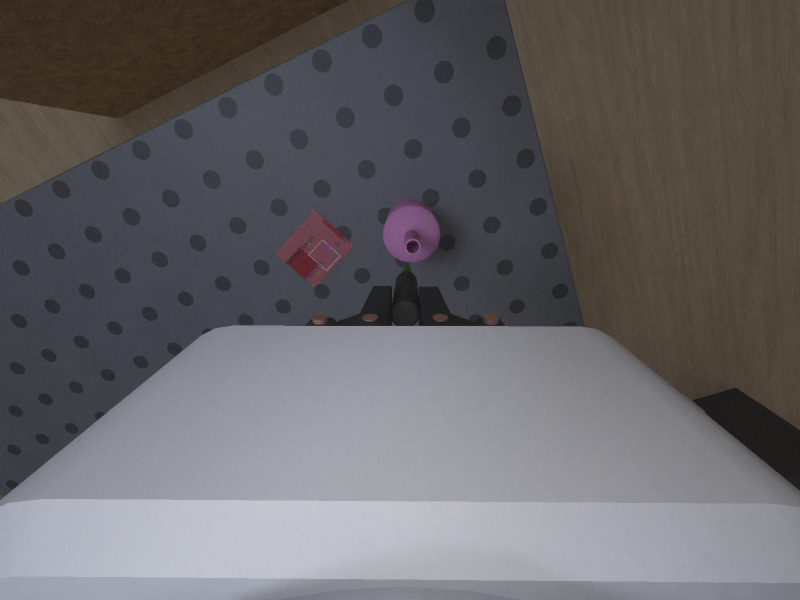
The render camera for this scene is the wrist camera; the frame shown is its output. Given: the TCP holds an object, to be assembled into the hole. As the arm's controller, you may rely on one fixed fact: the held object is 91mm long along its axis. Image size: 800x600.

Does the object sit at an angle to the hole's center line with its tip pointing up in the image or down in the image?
down

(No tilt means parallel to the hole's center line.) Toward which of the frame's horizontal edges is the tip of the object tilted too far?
Toward the bottom edge

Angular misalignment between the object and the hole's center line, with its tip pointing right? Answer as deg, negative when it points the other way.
+1

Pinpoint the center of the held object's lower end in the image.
(407, 265)

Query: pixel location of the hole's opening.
(412, 246)

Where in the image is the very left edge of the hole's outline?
(406, 246)

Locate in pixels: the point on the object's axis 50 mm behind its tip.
(406, 286)

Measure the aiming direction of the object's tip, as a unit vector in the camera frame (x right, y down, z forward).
[0.02, -0.29, 0.96]

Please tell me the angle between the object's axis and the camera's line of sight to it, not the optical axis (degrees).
12°

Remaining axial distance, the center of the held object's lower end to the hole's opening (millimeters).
Unclear when looking along the axis: about 53 to 81 mm. A side view would help.

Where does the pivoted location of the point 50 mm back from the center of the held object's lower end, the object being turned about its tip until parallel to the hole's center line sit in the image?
(407, 292)

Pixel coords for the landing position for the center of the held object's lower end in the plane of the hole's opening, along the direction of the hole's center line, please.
(406, 245)
